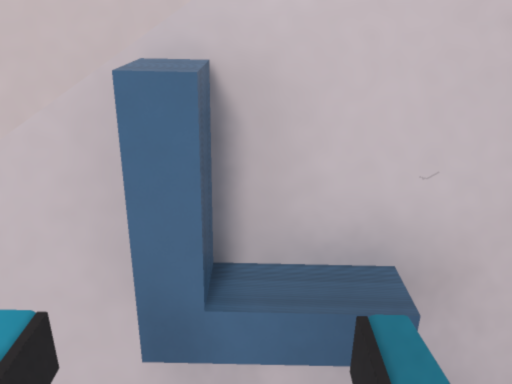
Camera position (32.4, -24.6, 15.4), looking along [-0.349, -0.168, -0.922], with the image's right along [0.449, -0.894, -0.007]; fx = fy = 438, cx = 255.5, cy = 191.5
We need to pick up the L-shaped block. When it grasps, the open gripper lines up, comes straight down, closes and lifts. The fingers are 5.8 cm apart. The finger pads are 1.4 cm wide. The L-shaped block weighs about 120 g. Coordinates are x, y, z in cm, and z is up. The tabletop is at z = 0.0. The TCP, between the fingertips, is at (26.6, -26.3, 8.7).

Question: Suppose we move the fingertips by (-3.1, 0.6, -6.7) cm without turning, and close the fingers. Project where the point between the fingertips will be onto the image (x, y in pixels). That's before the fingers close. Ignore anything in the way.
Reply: (175, 265)

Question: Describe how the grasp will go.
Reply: It's held firmly, and lifts cleanly.

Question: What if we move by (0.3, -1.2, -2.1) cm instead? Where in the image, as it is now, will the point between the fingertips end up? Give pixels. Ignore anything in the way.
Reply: (262, 291)

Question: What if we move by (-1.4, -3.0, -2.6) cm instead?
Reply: (292, 351)
